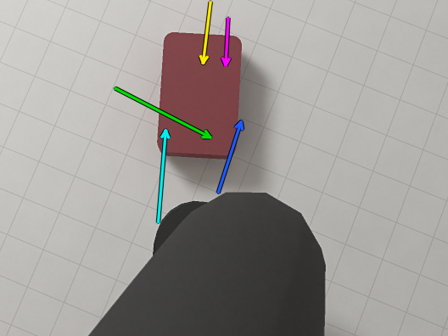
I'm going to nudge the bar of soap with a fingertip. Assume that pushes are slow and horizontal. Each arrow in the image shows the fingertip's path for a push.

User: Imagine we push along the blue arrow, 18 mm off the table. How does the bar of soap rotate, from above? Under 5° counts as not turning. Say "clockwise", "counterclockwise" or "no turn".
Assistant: counterclockwise
